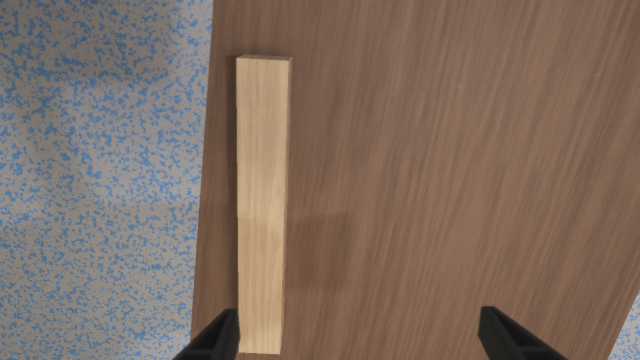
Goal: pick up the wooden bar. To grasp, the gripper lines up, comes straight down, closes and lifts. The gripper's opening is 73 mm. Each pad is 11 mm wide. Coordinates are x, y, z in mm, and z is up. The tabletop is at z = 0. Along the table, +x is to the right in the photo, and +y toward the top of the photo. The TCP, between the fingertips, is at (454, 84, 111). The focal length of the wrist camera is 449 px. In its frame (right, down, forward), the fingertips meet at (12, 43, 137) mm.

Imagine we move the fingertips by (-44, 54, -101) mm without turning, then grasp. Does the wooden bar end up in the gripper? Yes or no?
Yes

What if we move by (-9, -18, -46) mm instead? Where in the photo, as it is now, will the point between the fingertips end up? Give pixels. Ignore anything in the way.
(327, 288)

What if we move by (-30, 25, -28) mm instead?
(266, 210)

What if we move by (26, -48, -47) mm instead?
(407, 346)

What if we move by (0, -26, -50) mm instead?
(348, 298)
